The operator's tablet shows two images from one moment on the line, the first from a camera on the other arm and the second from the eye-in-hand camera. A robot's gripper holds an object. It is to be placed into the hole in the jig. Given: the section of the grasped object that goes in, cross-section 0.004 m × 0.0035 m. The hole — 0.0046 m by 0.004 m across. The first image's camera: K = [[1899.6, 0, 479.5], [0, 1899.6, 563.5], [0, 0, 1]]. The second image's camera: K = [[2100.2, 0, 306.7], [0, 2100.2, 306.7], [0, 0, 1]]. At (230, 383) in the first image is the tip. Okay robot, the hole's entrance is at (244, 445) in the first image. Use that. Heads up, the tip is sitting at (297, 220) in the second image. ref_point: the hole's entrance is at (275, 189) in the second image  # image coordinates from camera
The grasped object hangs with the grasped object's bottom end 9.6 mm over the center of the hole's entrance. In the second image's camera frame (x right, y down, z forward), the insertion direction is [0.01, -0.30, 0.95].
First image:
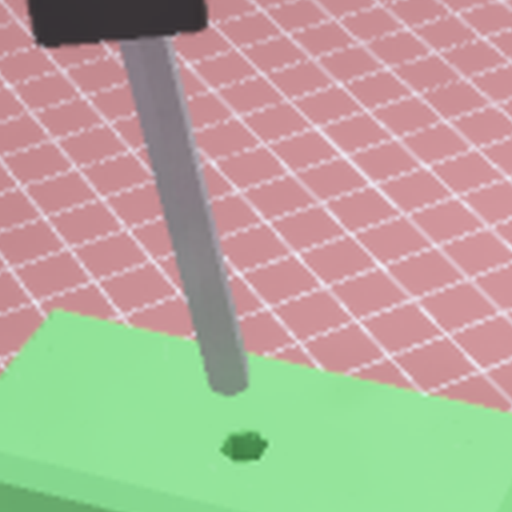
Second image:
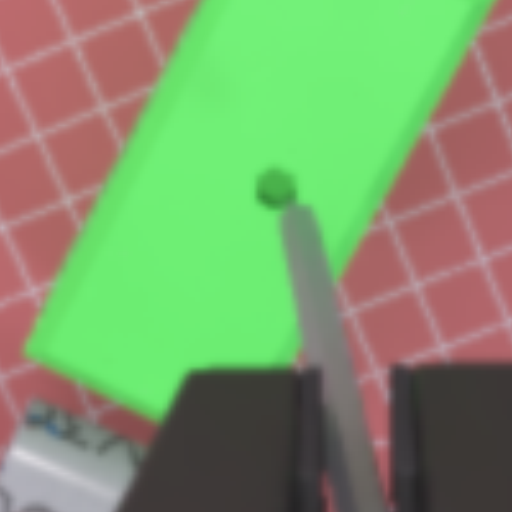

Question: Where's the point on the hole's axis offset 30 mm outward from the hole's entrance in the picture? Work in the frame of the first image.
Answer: (212, 172)
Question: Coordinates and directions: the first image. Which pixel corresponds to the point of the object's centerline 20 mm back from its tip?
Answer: (187, 210)
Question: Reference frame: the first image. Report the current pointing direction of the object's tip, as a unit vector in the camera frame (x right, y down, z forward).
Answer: [0.07, 0.62, 0.78]
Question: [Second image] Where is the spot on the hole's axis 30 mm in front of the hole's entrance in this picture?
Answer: (267, 278)
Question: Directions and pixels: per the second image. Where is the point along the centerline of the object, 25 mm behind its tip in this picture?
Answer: (320, 325)
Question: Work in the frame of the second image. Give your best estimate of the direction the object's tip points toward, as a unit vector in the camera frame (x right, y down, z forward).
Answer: [-0.08, -0.38, 0.92]
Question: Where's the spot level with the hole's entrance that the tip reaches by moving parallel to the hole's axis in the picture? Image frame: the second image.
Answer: (299, 194)
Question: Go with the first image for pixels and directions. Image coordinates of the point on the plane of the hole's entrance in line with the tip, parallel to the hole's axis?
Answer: (240, 463)
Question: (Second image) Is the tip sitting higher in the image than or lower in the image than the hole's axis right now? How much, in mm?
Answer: 0.5 mm lower
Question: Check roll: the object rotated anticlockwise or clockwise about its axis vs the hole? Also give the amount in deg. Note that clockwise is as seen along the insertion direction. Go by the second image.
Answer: Hard to tell from this view: somewhere between 10° anticlockwise and 40° anticlockwise. I'd look again from closer, or from another side.
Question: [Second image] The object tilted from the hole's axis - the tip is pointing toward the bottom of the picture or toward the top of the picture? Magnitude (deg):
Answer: 5° up
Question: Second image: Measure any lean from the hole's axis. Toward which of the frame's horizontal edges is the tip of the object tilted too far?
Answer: Toward the top edge
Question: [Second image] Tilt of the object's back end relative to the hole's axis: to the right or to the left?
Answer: Right
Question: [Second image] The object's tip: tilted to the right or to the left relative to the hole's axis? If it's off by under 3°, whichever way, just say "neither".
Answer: Left
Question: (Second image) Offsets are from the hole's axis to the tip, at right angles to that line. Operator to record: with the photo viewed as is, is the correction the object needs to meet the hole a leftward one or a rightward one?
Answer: Leftward
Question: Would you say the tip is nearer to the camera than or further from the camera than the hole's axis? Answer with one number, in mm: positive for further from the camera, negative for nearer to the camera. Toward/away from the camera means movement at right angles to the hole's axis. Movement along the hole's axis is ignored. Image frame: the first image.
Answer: -2.3
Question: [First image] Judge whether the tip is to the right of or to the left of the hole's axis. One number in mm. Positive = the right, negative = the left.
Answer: -0.5
